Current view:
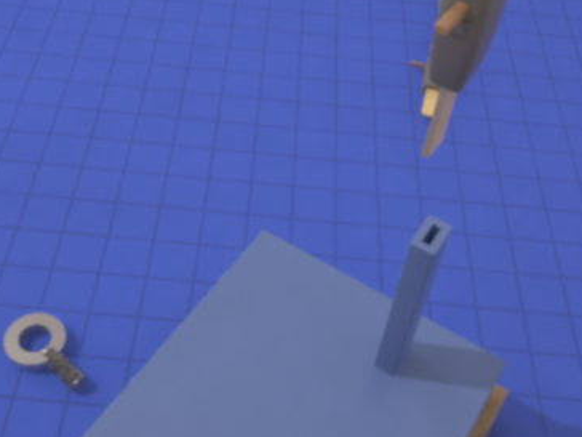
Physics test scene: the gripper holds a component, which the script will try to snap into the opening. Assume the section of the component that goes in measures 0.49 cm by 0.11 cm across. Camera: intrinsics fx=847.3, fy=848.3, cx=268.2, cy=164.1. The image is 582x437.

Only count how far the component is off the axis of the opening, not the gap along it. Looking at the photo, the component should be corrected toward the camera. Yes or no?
No
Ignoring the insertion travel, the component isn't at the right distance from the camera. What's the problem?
It's too close to the camera.
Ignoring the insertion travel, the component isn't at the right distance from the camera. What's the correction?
Move it farther from the camera.
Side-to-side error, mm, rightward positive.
-4.2 mm
